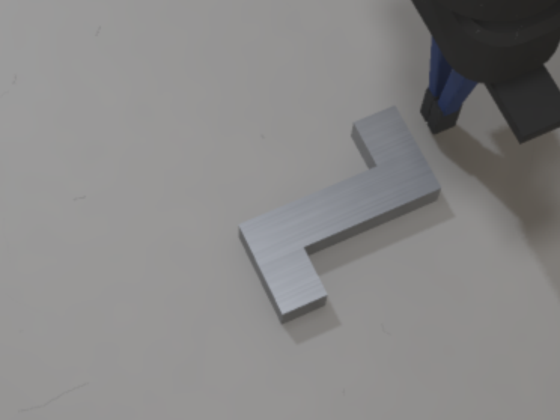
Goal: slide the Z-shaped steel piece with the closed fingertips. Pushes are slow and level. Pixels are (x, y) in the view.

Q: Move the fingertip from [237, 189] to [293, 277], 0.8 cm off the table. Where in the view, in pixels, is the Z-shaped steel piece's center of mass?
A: [339, 212]

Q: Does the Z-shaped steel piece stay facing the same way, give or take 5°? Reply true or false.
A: false
